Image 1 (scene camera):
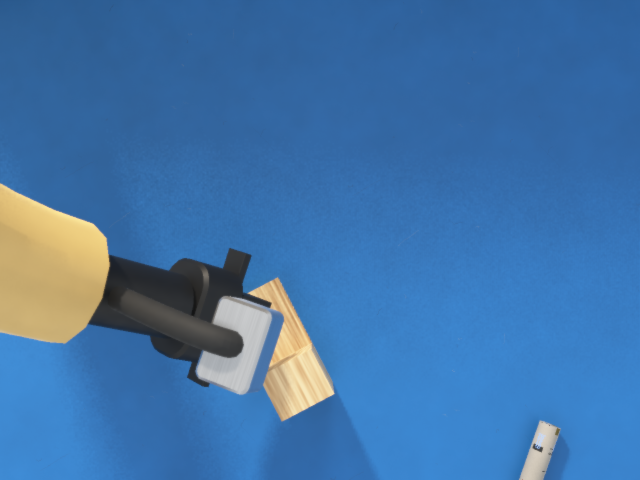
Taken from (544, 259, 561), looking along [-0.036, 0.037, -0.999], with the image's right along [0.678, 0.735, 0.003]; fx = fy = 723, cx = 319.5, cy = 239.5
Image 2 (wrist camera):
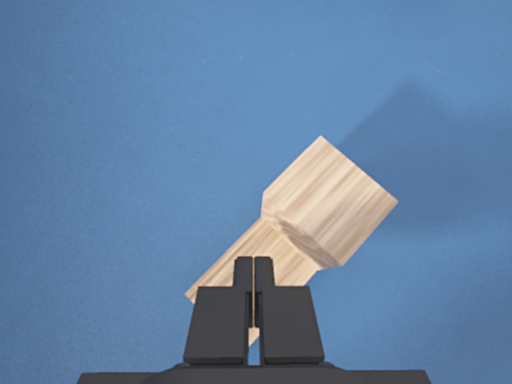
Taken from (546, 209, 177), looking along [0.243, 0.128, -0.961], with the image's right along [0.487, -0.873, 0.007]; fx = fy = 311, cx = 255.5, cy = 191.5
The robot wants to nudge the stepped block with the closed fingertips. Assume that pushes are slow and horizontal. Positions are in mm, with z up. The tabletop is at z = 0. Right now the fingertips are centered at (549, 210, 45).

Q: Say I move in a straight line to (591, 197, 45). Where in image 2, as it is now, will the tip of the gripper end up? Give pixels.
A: (327, 202)

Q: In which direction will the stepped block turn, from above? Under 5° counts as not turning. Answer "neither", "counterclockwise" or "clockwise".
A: neither

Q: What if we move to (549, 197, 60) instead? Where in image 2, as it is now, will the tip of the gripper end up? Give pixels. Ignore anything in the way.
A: (286, 292)

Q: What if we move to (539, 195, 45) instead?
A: (276, 315)

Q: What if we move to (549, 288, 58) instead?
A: (86, 176)

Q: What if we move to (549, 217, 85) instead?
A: (233, 259)

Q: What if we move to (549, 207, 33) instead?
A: (260, 278)
